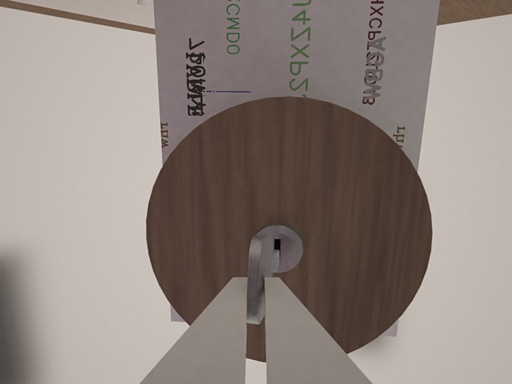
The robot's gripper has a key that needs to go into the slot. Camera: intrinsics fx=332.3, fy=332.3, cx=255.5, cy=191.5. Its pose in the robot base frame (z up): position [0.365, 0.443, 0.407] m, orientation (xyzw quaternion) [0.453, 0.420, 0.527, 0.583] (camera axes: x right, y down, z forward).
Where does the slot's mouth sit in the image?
[277, 249]
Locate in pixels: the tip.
[276, 259]
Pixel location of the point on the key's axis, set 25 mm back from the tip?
[268, 268]
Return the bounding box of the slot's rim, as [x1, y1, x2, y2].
[273, 238, 280, 259]
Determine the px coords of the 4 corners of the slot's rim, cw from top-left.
[274, 238], [280, 239], [280, 259], [273, 259]
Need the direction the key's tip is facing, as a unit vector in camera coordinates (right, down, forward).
[0.19, 0.08, 0.98]
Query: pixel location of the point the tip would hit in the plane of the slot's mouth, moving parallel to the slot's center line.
[277, 258]
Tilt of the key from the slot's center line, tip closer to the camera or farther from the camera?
Farther
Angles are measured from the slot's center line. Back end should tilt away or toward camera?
away
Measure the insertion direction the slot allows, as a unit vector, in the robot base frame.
[1.00, 0.00, 0.00]
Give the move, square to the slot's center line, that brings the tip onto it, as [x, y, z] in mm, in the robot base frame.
[0.0, 0.0, -4.0]
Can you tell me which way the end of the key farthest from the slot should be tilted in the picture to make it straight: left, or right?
Right
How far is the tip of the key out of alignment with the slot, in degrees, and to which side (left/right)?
7 degrees, right
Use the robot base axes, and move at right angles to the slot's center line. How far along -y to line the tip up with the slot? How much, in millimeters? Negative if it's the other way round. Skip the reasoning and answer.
0.0
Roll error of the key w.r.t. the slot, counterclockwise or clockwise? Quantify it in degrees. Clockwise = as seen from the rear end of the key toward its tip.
0°
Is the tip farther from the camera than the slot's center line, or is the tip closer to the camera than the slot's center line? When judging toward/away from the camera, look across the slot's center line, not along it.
Farther
